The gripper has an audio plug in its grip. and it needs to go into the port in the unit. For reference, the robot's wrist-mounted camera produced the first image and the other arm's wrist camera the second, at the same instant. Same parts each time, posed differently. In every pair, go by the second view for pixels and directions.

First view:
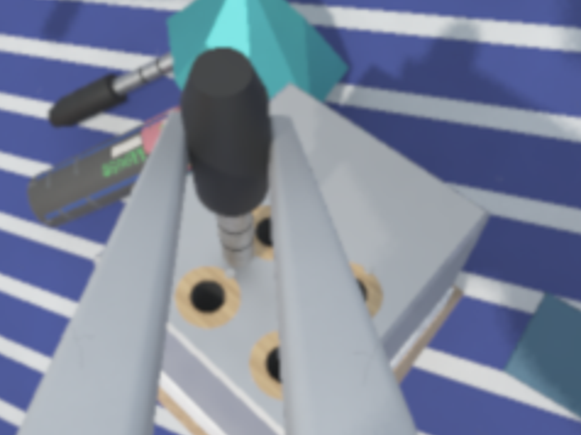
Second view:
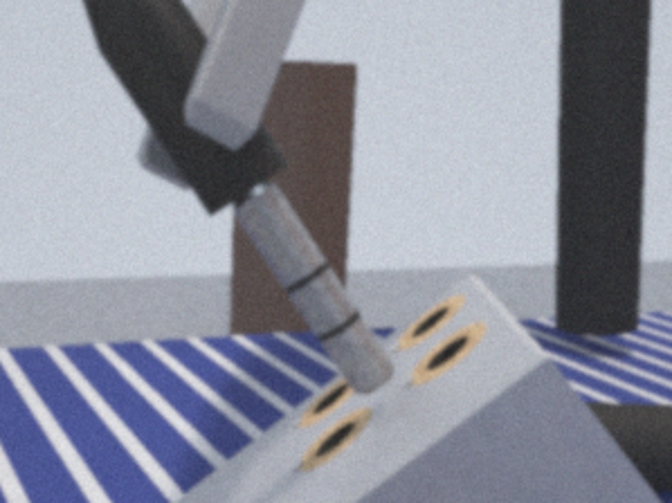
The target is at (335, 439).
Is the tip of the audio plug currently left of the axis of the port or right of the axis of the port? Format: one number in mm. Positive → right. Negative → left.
8.9
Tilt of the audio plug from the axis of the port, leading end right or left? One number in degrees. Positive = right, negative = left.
-6
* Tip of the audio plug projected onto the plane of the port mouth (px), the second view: (390, 399)
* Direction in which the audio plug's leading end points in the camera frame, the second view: [0.55, 0.81, 0.20]

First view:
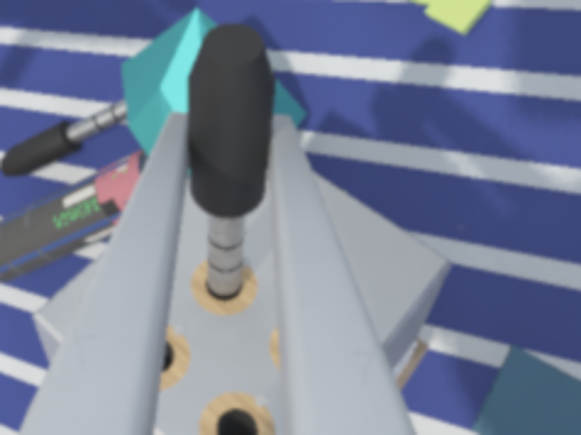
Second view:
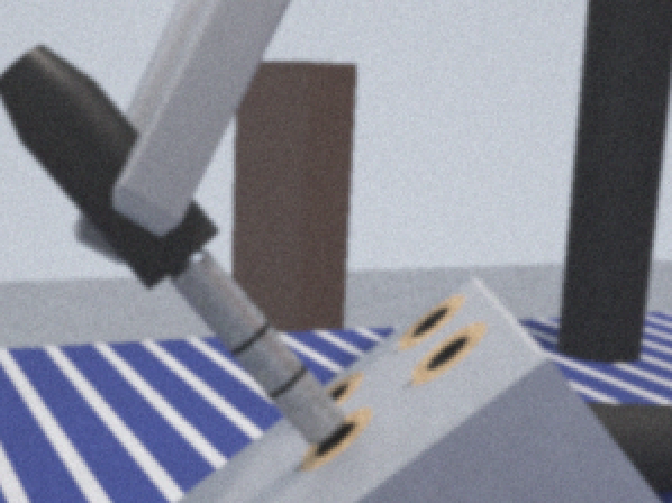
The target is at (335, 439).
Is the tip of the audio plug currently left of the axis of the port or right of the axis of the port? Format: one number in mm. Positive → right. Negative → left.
0.0
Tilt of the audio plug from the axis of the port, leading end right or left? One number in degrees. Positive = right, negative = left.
0
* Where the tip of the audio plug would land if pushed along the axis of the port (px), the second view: (335, 439)
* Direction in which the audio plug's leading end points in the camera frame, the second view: [0.62, 0.75, 0.22]

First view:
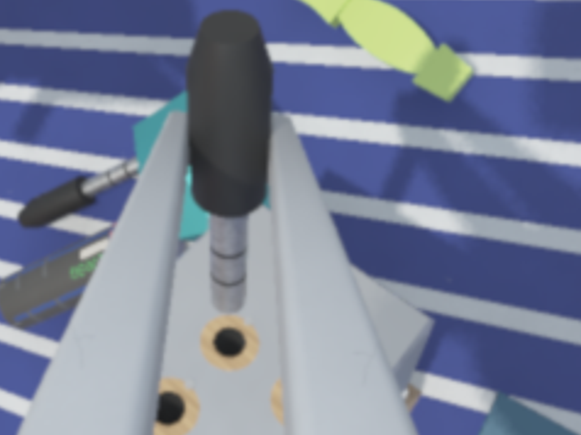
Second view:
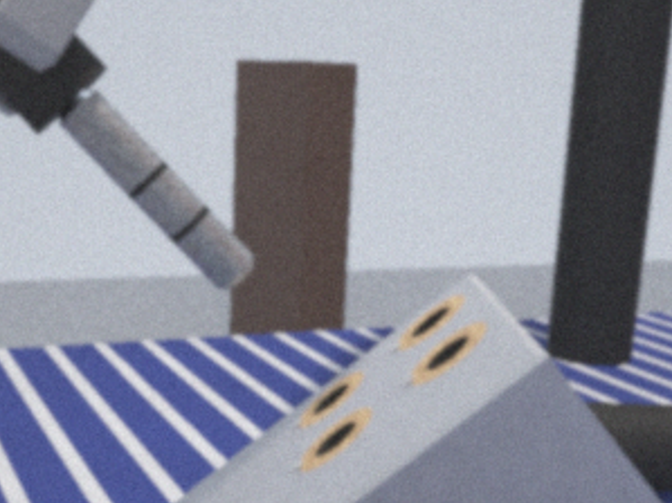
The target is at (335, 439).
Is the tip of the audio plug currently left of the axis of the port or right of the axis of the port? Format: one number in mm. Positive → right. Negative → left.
4.1
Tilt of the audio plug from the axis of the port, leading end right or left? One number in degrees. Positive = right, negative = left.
4
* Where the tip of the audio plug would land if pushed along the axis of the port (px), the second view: (356, 416)
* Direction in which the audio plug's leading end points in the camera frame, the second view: [0.66, 0.70, 0.27]
